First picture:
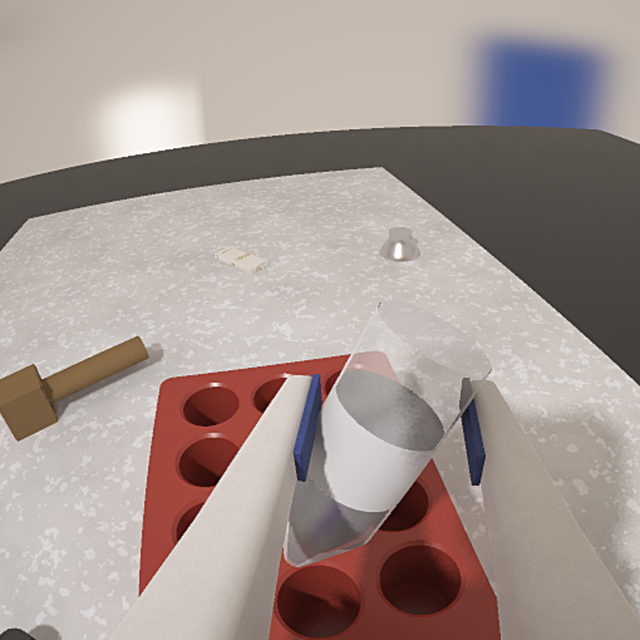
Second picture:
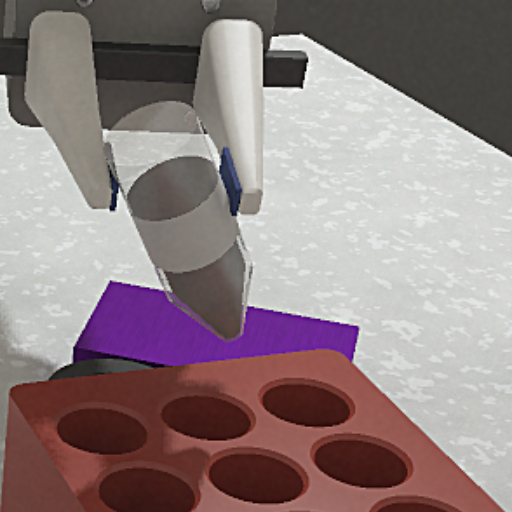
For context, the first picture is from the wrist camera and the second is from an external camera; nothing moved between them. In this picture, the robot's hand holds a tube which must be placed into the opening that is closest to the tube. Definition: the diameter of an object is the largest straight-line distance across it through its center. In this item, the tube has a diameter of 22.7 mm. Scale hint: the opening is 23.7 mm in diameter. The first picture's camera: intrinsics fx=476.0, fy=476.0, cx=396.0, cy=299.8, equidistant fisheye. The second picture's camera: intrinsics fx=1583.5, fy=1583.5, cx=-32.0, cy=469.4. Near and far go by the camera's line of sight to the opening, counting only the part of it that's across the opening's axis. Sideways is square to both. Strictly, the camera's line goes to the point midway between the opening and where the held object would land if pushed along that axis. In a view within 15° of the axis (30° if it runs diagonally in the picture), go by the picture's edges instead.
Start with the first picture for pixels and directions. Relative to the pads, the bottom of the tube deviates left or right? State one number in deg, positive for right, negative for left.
-26
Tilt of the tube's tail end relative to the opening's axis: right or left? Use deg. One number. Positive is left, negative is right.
-29
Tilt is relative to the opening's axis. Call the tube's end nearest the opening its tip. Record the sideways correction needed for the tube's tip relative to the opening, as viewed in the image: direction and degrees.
Right, 29°
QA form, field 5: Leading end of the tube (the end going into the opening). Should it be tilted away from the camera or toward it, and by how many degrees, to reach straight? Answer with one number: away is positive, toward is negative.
2°
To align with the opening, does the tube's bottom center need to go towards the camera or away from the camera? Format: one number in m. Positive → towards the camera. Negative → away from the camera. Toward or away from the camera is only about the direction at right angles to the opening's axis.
+0.0015
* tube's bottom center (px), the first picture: (295, 557)
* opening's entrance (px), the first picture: (318, 599)
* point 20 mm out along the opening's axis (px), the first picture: (310, 568)
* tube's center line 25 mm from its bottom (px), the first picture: (337, 493)
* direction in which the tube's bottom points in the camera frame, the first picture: [-0.47, 0.84, 0.28]
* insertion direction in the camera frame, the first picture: [-0.03, 0.86, 0.52]
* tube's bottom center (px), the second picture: (231, 334)
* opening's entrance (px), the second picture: (206, 414)
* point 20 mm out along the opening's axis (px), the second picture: (217, 348)
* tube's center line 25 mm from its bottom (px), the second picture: (202, 263)
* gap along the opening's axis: 0.0245 m
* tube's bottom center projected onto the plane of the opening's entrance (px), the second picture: (218, 415)
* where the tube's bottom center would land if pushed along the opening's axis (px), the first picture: (307, 596)
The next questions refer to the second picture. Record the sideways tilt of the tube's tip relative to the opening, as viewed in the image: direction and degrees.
Right, 23°
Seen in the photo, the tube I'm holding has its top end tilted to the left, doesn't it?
Yes
